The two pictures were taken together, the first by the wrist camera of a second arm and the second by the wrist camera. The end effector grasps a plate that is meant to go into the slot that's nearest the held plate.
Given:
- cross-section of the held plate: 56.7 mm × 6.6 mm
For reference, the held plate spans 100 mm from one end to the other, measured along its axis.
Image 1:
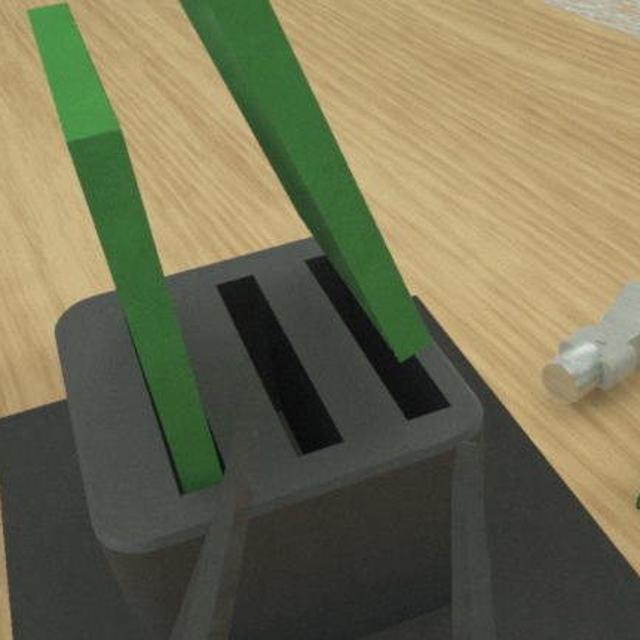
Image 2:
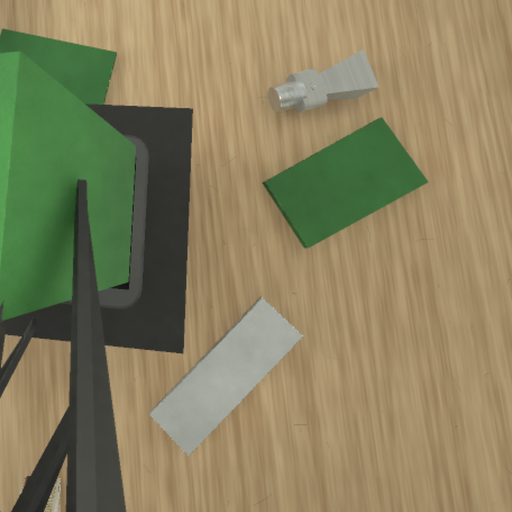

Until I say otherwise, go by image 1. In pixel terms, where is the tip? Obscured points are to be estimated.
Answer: x=358, y=272
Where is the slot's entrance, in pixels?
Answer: x=369, y=325
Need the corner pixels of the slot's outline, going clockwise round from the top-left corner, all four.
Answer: x=303, y=260, x=339, y=250, x=452, y=406, x=407, y=421
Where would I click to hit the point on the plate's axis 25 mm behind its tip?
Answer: x=303, y=167
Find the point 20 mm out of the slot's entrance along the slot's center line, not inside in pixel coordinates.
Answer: x=359, y=236
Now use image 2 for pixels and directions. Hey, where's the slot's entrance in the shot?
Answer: x=123, y=221
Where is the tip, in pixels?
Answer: x=124, y=212
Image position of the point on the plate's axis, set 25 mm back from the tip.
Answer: x=106, y=207
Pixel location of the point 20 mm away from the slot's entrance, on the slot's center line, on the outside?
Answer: x=125, y=220
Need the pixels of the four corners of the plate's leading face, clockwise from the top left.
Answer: x=121, y=146, x=136, y=146, x=128, y=281, x=113, y=280
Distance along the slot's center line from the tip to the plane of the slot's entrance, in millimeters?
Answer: 10.1 mm
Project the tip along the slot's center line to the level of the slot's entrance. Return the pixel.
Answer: x=123, y=213
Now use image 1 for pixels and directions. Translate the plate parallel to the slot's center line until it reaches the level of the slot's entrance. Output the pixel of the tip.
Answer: x=363, y=315
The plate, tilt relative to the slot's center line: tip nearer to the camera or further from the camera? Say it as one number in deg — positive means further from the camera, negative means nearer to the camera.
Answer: 6
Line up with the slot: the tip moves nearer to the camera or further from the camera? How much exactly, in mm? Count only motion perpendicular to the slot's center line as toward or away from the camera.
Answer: 3.5 mm nearer
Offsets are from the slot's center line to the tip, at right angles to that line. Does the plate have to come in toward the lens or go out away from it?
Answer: in
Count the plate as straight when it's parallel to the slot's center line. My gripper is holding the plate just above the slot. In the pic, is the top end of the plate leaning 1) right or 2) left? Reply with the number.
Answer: 2
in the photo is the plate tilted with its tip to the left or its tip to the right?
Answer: right
